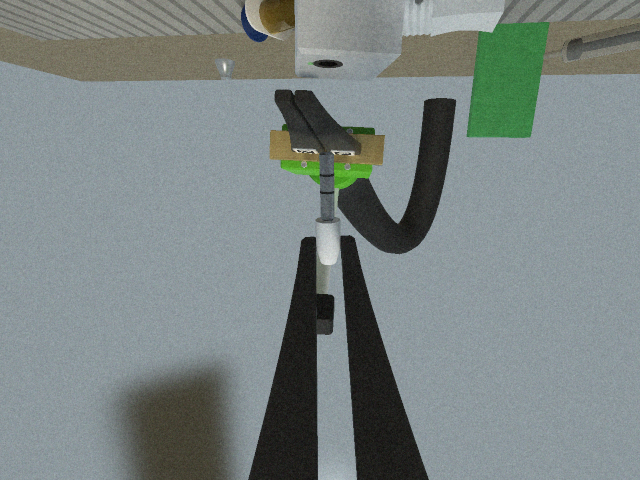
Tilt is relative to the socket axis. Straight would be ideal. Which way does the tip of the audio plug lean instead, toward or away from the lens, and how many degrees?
Toward the lens, 6°
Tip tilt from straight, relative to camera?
6° toward the camera.
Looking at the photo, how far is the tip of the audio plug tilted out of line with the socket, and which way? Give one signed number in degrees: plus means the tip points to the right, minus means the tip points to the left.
-2°
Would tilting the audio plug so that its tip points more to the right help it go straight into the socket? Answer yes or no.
yes
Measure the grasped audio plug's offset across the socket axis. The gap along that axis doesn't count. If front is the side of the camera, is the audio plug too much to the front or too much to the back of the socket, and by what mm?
Too much to the back, 15 mm.
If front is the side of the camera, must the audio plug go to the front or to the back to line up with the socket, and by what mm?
To the front, 15 mm.
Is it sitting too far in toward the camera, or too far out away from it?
Too far out away from it
